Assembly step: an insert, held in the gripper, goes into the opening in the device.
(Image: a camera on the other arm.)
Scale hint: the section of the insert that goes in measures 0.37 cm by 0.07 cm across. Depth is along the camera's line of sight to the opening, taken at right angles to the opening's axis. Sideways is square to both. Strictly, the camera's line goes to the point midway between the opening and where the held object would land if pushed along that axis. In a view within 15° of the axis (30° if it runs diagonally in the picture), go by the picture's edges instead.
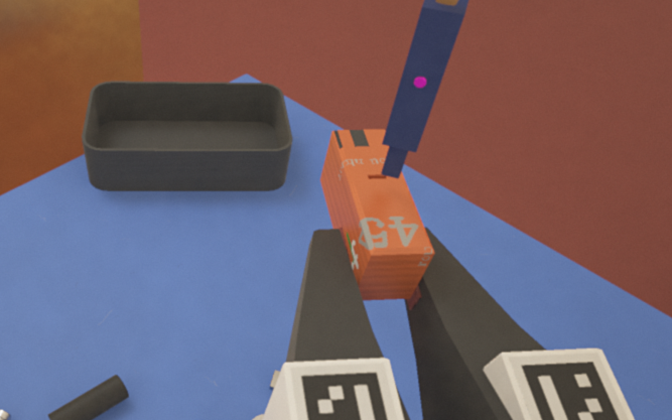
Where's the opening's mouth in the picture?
(377, 176)
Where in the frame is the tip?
(389, 175)
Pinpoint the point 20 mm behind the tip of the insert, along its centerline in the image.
(417, 91)
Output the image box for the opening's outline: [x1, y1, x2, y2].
[367, 174, 387, 178]
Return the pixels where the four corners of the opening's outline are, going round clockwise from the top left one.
(367, 175), (386, 174), (387, 177), (369, 178)
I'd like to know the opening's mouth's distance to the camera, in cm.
12.3 cm
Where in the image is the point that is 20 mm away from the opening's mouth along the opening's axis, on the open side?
(406, 94)
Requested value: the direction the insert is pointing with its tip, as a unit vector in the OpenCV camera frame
[0.01, 0.61, 0.79]
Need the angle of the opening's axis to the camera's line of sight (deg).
50
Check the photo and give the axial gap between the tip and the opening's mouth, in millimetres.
2.7
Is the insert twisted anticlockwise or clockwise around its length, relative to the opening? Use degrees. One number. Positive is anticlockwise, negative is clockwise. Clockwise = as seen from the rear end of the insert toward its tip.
-27
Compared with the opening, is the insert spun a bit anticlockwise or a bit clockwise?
clockwise
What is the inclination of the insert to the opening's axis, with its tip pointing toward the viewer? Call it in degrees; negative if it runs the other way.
-1
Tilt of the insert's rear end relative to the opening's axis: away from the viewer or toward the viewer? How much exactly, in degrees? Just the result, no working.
1° toward
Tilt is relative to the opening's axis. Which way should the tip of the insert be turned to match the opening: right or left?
Left
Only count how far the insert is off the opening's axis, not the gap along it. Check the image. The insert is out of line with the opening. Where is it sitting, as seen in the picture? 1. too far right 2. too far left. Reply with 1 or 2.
1
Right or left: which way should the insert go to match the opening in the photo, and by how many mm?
Left, 2.2 mm
